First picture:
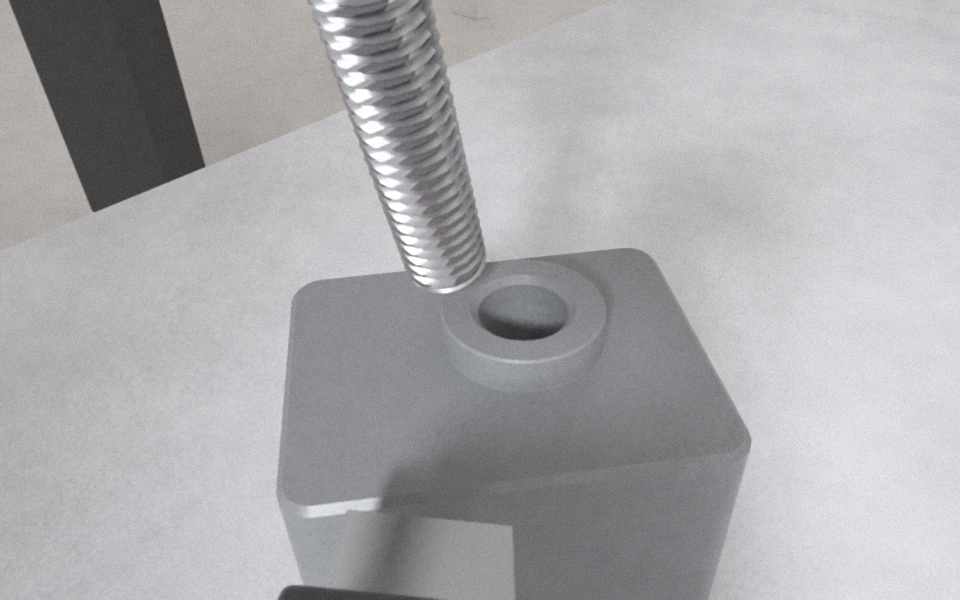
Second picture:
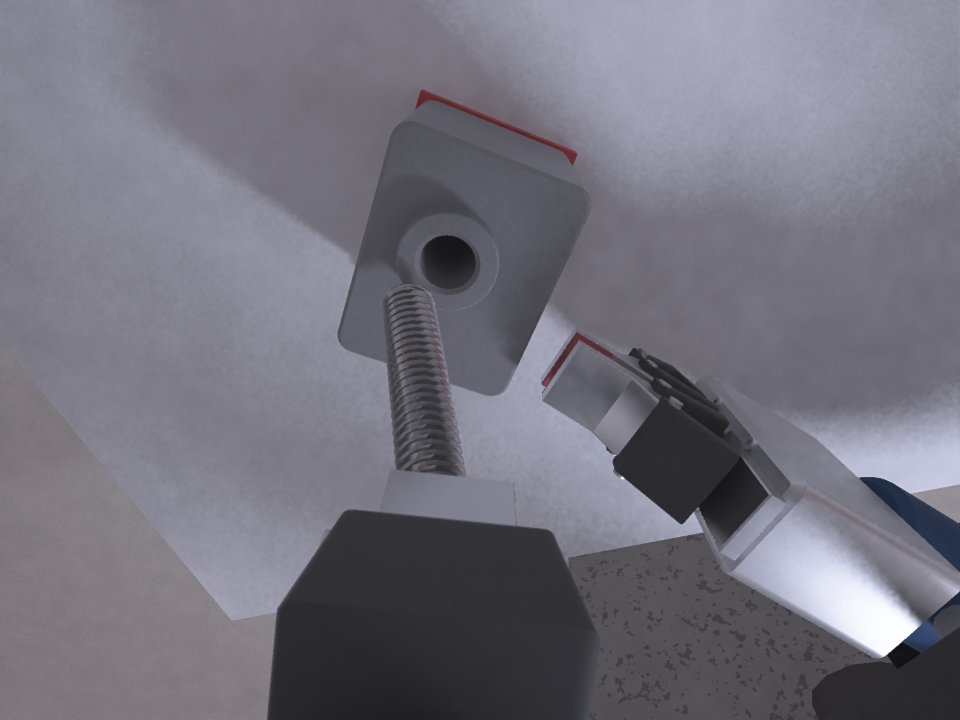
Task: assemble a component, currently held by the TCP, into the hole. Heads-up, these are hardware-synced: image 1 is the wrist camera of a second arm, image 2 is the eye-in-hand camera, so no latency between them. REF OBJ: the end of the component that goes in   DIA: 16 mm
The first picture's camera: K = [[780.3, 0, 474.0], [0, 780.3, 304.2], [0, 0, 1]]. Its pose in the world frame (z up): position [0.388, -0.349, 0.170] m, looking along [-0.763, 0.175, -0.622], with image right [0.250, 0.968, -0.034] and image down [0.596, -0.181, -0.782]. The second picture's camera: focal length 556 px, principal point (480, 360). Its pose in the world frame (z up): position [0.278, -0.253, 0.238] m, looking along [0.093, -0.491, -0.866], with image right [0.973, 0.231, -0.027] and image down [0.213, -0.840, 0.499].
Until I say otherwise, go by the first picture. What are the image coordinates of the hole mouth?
(523, 305)

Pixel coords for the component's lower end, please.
(446, 262)

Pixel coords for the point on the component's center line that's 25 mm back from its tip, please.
(419, 170)

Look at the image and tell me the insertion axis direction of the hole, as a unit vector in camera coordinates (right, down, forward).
[0.03, 0.78, 0.62]

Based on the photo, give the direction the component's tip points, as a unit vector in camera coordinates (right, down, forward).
[0.15, 0.56, 0.81]

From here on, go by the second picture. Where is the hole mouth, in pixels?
(447, 264)

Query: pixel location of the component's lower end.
(408, 302)

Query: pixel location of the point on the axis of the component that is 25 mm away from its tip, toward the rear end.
(415, 359)

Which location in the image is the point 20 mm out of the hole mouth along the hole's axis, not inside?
(441, 290)

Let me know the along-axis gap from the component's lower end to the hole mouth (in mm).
6.5

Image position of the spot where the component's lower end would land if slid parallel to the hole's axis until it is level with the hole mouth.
(411, 294)

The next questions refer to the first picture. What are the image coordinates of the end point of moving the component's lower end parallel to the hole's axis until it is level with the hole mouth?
(448, 289)

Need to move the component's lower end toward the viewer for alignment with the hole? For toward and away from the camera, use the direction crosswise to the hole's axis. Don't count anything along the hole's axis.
Yes

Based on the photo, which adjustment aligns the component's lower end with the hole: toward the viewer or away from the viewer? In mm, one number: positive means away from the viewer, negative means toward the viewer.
-5.8

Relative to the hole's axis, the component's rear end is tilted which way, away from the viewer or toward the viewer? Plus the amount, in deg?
16.7° toward

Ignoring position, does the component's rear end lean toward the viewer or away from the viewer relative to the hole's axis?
Toward

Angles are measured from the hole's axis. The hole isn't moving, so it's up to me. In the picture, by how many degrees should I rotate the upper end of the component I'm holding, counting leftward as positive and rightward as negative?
-6.7°

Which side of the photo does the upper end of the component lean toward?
The left.

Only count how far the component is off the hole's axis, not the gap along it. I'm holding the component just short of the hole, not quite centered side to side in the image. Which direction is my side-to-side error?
Leftward.

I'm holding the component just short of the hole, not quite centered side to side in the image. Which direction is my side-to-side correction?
Rightward.
